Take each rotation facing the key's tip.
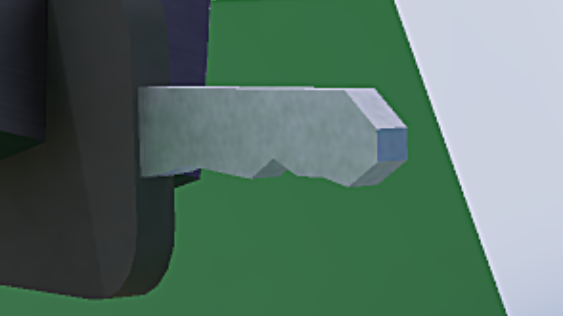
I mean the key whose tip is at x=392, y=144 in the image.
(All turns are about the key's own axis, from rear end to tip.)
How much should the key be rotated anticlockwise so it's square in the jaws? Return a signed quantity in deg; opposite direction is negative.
-15
